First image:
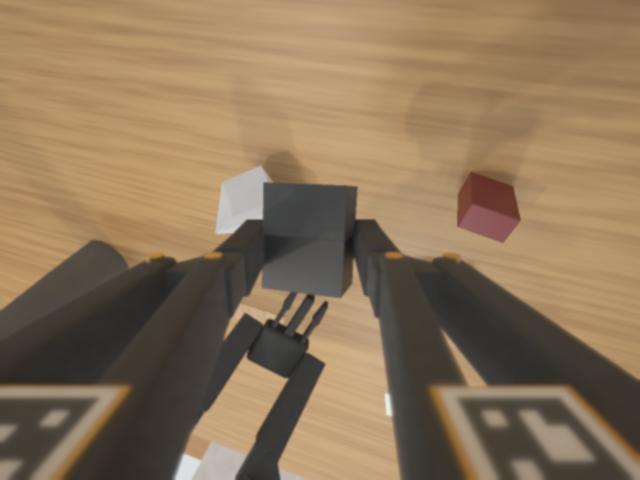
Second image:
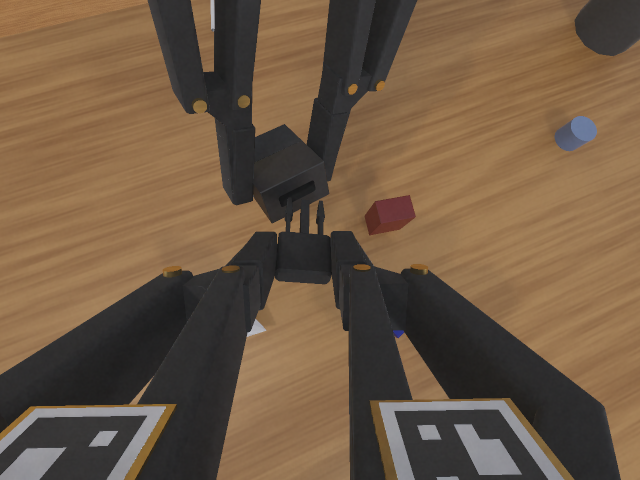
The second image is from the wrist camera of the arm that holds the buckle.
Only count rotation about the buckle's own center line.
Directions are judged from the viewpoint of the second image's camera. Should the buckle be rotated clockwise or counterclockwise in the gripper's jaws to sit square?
Counterclockwise
